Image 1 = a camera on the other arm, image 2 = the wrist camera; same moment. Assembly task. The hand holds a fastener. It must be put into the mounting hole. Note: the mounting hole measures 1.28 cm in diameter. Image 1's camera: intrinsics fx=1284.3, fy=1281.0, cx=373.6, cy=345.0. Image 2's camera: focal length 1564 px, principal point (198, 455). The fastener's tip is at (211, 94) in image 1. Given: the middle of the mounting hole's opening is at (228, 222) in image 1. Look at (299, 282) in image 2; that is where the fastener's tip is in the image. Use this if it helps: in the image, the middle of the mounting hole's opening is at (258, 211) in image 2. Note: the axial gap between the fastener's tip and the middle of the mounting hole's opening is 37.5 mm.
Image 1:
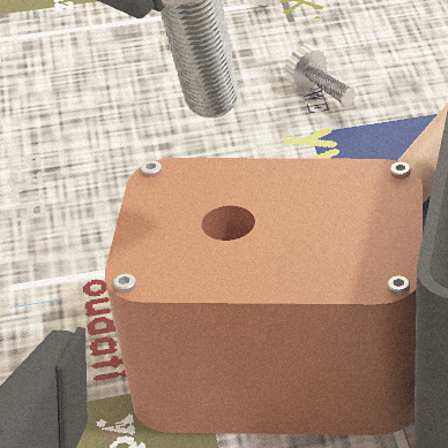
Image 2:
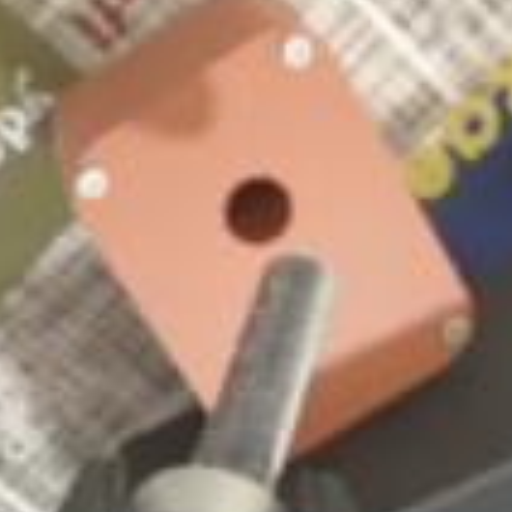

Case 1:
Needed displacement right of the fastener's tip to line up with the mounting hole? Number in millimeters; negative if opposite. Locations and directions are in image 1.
+0.2
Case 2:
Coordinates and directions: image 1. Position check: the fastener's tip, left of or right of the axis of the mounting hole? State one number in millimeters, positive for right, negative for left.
-0.2
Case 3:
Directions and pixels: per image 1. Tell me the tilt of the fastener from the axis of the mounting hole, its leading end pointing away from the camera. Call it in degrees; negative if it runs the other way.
+29
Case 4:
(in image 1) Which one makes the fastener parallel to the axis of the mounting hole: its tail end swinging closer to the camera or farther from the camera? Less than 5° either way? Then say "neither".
Farther
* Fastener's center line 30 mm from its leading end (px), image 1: (195, 24)
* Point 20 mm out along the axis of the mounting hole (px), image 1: (219, 155)
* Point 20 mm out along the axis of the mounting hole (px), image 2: (281, 244)
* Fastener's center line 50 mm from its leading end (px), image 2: (226, 495)
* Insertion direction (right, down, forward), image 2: [-0.16, -0.42, 0.89]
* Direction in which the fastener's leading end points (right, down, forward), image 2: [0.24, -0.65, 0.72]
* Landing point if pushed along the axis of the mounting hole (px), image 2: (253, 214)
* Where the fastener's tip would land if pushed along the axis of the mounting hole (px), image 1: (227, 225)
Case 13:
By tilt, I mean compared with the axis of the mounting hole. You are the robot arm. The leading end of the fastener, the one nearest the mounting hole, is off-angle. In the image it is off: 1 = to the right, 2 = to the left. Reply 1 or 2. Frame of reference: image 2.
1
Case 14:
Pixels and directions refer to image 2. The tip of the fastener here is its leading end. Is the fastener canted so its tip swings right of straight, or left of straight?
Right
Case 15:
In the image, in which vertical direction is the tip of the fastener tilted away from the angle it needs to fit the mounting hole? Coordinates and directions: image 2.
Up
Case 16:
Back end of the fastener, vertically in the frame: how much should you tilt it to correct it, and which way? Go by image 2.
16°, up
